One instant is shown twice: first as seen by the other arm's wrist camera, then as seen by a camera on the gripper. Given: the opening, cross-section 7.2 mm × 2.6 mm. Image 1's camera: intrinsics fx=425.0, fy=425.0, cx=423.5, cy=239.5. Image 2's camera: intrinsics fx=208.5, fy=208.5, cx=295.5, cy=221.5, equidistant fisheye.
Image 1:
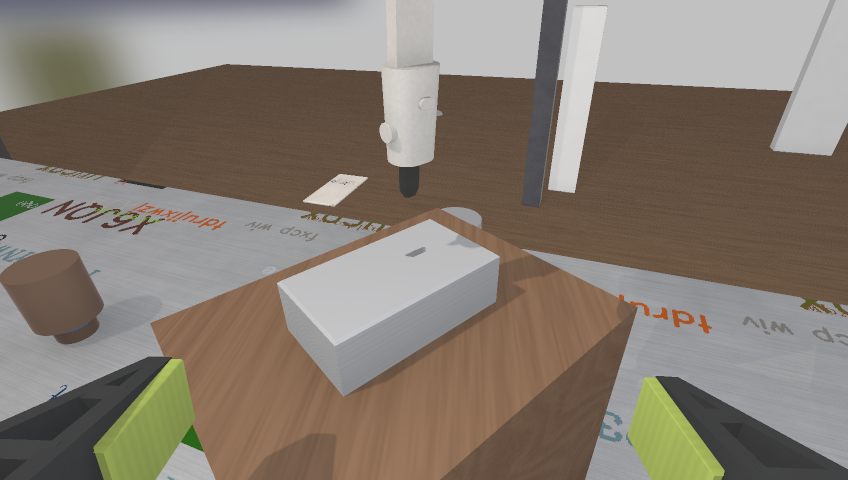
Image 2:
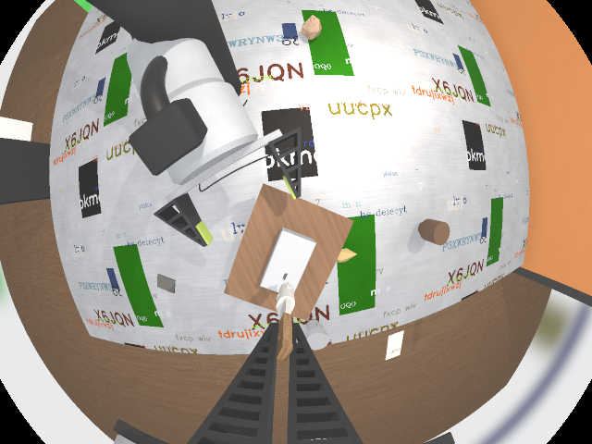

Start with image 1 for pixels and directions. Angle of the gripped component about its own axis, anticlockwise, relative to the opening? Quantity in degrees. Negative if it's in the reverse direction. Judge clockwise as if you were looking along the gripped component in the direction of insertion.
0

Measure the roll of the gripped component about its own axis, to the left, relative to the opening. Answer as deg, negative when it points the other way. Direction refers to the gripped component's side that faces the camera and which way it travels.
0

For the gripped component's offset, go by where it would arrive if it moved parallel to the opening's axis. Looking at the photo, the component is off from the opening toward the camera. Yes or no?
Yes

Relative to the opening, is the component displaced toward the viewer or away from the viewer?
Toward the viewer

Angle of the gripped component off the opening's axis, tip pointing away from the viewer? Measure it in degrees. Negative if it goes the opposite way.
2

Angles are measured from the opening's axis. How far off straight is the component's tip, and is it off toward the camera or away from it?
2°, away from the camera

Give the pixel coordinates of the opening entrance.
(416, 252)

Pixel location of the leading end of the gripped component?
(410, 195)

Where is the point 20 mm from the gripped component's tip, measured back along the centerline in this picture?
(410, 120)

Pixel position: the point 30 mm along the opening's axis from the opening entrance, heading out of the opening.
(413, 151)

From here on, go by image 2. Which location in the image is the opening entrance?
(284, 276)

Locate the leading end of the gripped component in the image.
(286, 284)

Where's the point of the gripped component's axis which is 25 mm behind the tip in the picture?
(285, 299)

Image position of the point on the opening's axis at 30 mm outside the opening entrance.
(286, 292)

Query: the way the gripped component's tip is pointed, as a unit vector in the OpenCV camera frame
[-0.03, -0.12, 0.99]

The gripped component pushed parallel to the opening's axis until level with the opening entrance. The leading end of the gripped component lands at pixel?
(285, 275)

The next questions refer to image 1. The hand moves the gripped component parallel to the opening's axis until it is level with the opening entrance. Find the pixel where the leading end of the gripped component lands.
(413, 253)

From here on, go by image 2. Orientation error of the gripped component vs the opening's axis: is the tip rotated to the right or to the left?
right

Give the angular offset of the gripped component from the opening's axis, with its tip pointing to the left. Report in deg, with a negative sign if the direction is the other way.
-3
